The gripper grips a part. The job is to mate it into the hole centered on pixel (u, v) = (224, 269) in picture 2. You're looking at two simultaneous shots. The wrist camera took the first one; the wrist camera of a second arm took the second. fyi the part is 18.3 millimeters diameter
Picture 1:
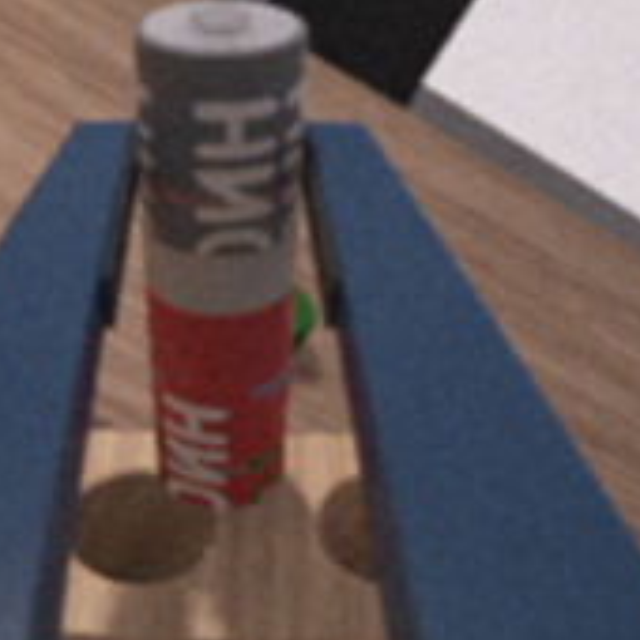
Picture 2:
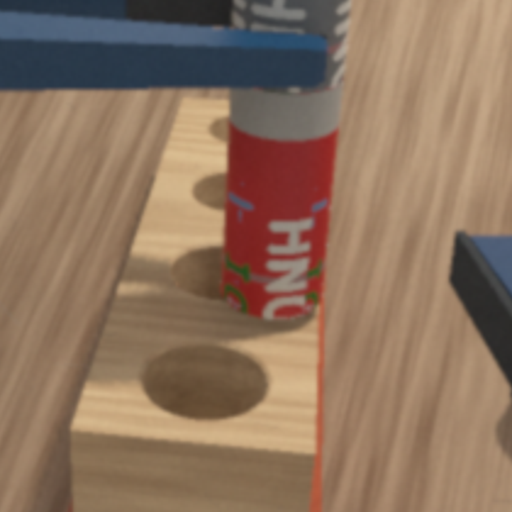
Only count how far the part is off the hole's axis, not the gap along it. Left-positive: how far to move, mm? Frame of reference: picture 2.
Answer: 9.0 mm

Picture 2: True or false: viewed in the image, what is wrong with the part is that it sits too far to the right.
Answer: True

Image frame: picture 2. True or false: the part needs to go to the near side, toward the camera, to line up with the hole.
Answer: False
